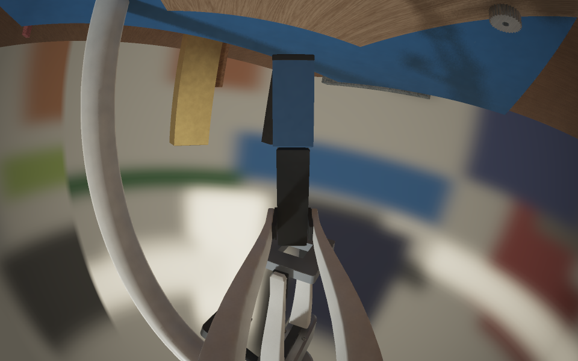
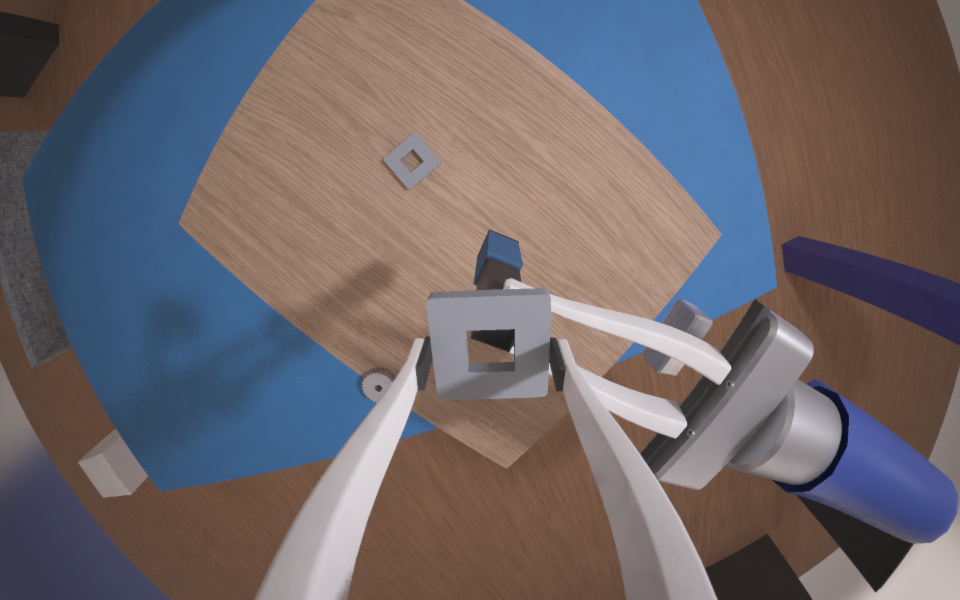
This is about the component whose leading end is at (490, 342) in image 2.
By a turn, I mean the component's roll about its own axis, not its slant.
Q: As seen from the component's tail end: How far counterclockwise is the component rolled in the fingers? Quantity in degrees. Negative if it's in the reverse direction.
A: 2

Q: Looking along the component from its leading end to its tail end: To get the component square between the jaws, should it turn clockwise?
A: no

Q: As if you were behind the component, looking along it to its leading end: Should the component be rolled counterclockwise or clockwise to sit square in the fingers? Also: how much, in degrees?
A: clockwise, 2°

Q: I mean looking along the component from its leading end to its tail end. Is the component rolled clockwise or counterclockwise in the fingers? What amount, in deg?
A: clockwise, 2°
